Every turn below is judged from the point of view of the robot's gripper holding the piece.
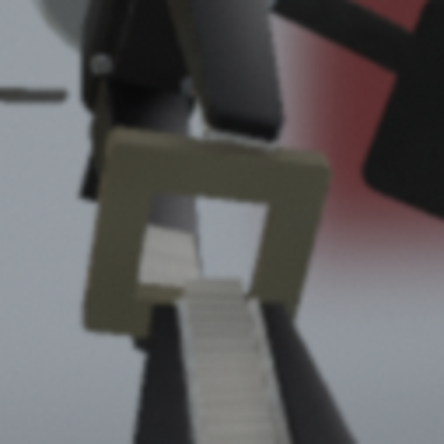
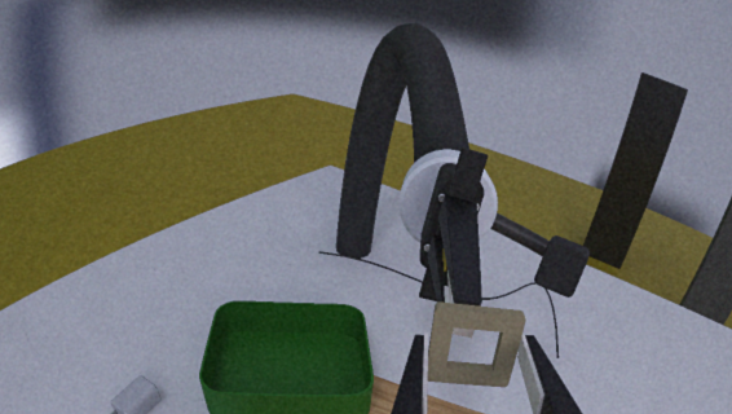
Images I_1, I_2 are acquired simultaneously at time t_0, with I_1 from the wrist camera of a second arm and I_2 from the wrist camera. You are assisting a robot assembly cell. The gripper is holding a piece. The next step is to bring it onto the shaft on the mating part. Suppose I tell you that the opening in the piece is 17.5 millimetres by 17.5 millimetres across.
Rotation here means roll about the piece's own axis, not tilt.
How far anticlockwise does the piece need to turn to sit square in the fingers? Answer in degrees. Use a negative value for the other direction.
6

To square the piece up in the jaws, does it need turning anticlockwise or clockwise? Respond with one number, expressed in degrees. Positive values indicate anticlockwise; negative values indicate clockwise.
6
